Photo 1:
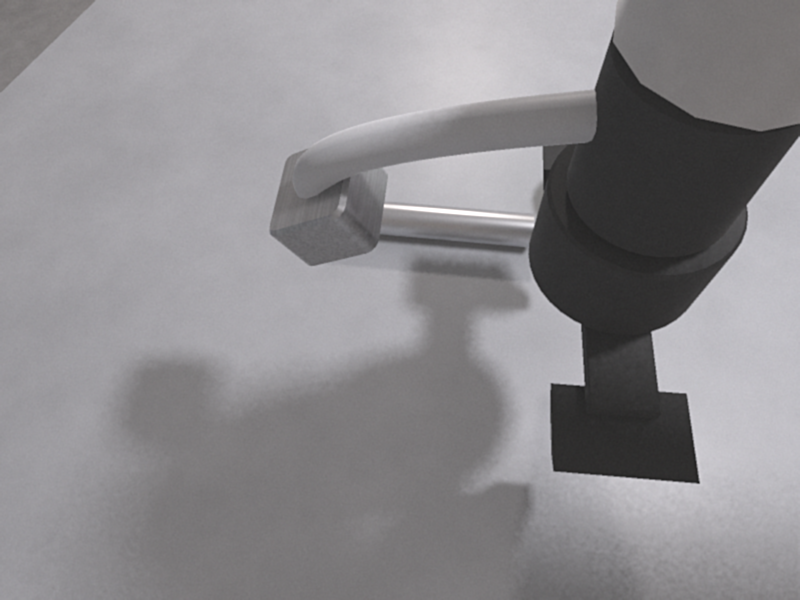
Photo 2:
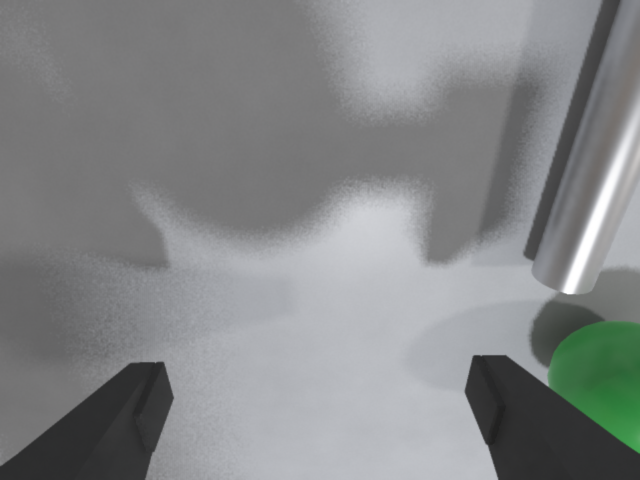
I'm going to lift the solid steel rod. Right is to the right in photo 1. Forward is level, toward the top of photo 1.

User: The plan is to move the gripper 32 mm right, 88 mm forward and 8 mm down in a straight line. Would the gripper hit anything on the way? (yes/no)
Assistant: yes
